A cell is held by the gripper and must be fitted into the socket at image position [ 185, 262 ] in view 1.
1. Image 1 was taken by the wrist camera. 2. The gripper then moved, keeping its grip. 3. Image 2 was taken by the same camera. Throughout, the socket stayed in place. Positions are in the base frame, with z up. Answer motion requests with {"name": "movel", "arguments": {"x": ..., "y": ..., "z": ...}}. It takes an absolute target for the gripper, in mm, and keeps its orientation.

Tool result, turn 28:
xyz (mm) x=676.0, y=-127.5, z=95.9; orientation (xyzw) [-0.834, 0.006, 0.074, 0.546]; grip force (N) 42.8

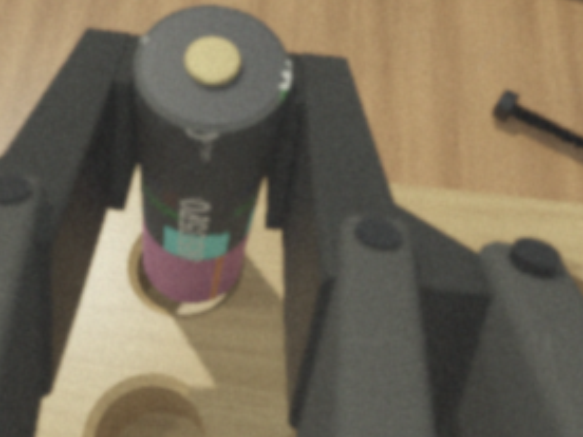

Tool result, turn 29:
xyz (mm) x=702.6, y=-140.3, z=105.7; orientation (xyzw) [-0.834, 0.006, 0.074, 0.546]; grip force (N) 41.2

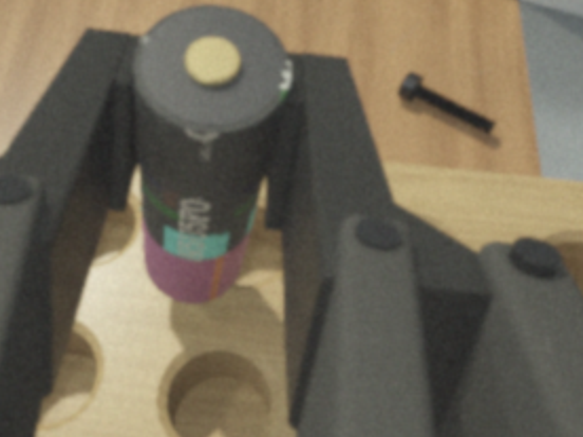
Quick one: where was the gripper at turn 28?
x=676.0, y=-127.5, z=95.9
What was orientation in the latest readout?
[-0.834, 0.006, 0.074, 0.546]
